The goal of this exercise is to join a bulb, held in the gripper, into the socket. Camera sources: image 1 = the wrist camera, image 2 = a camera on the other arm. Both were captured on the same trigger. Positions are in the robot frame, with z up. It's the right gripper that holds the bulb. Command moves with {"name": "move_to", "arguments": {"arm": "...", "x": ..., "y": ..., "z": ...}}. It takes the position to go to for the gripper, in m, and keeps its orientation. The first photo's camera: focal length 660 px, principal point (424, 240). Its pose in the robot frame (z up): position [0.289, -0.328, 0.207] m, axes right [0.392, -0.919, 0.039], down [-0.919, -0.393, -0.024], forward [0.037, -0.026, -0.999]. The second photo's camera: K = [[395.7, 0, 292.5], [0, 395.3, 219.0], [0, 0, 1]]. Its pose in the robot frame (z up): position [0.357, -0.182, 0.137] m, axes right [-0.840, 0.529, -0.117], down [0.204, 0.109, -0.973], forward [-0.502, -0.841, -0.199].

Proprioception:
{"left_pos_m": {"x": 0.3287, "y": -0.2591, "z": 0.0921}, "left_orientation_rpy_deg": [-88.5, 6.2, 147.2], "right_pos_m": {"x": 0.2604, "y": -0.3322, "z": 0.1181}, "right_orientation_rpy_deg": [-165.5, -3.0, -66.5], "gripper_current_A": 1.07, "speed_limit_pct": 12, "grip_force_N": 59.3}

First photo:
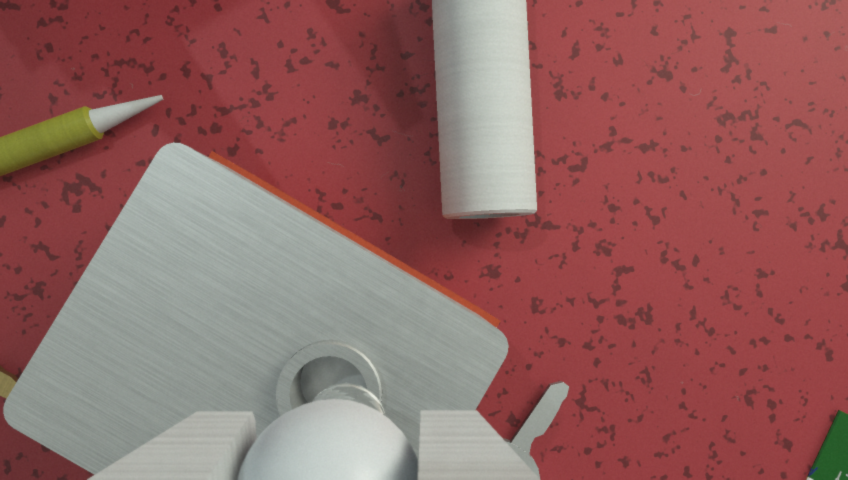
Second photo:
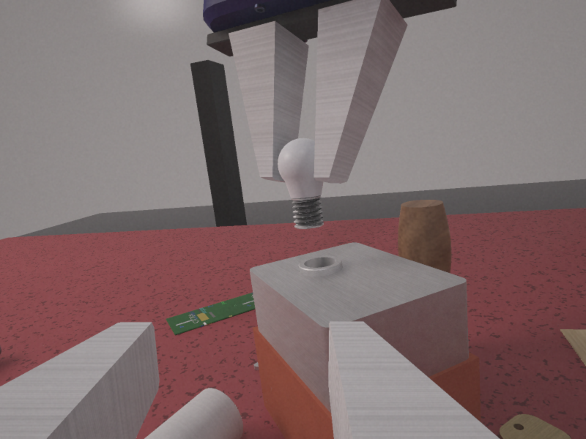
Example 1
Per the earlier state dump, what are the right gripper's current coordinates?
{"x": 0.2604, "y": -0.3322, "z": 0.1181}

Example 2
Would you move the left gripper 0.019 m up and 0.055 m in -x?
{"name": "move_to", "arguments": {"arm": "left", "x": 0.2737, "y": -0.2591, "z": 0.1111}}

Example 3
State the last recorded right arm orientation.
[-165.5, -3.0, -66.5]
